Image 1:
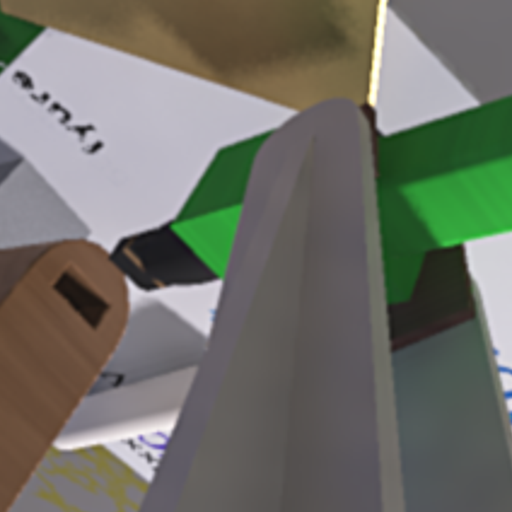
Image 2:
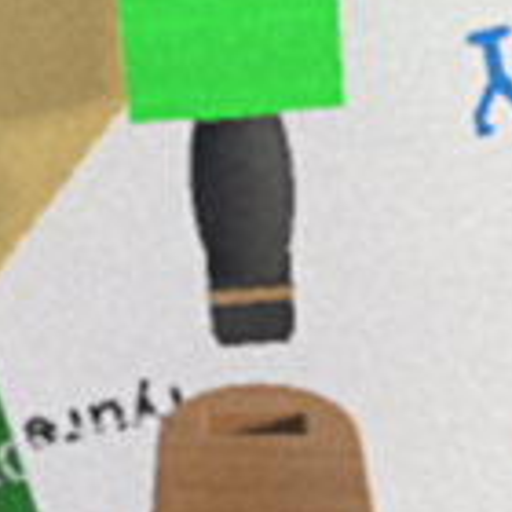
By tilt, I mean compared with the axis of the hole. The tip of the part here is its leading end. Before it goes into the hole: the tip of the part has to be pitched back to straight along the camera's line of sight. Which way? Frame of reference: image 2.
Away from the lens

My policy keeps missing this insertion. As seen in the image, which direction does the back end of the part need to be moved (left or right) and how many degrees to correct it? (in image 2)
Right, 5 degrees

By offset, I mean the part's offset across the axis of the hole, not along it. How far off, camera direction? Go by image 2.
5 mm too far from the camera.
